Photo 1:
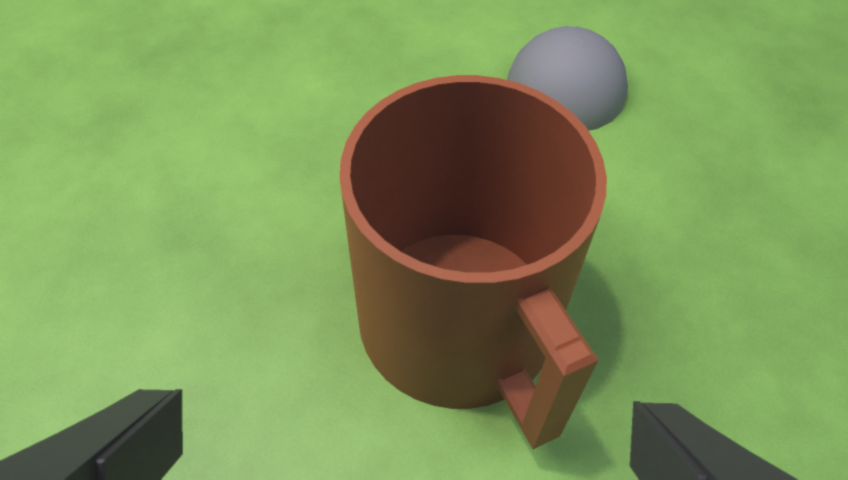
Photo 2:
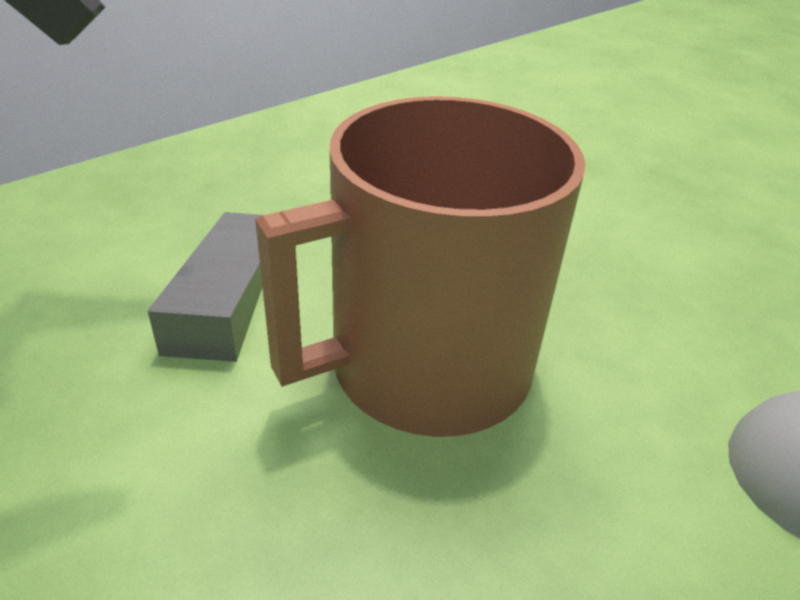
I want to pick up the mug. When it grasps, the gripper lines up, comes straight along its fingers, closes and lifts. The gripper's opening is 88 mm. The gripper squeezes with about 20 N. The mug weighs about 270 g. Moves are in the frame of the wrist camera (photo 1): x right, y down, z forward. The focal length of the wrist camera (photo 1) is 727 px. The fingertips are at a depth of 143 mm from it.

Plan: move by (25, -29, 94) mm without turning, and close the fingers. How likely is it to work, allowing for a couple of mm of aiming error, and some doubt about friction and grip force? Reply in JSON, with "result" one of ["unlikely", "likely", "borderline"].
{"result": "borderline"}

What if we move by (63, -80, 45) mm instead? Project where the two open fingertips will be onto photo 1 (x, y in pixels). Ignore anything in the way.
(482, 69) and (822, 78)

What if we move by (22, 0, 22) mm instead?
(312, 397) and (699, 407)
